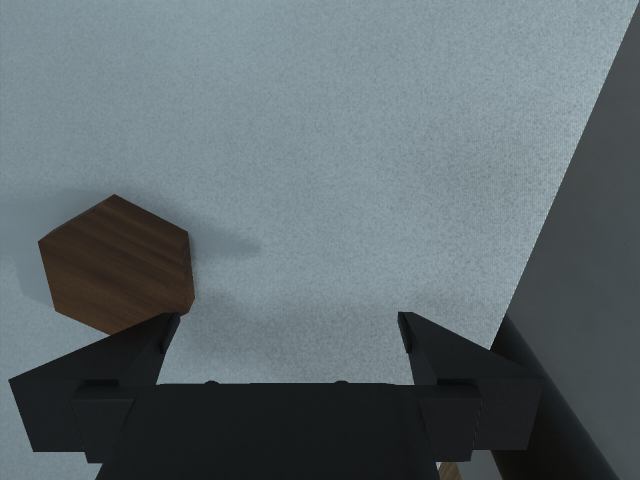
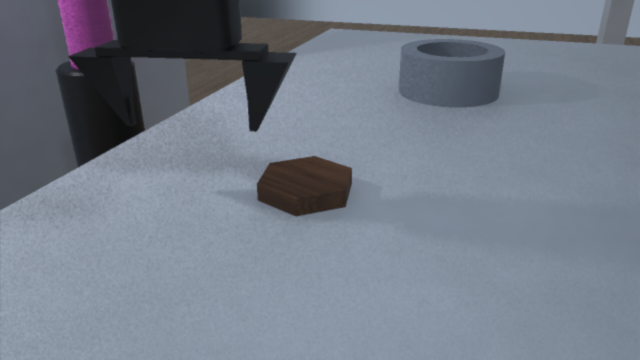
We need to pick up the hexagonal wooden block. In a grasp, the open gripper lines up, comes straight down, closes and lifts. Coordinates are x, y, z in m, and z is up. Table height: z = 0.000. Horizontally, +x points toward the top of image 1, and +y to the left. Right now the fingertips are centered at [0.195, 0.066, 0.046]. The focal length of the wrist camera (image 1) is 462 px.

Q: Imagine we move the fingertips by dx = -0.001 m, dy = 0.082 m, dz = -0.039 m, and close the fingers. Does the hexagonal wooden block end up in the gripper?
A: Yes.
